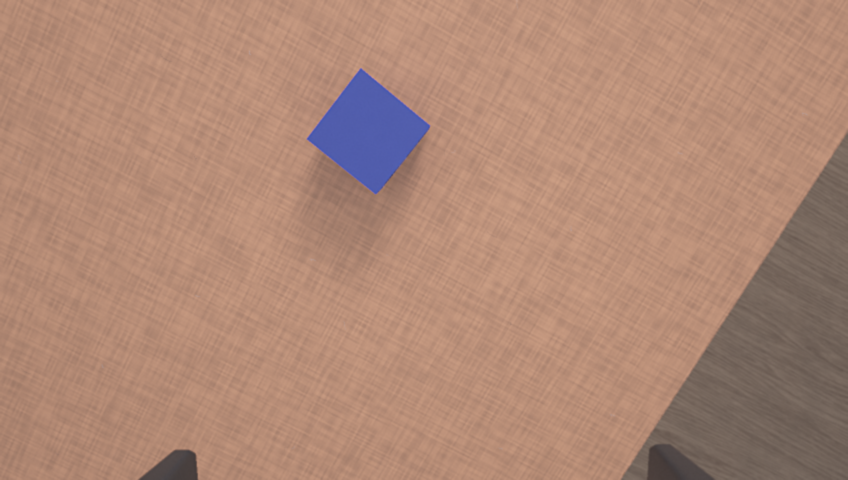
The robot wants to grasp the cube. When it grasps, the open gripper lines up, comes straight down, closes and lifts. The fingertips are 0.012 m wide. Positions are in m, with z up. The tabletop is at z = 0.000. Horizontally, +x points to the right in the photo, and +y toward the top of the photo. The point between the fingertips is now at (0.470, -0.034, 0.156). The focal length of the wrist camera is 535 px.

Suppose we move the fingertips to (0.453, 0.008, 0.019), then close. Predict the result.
A finger catches its edge, and pushes it aside.
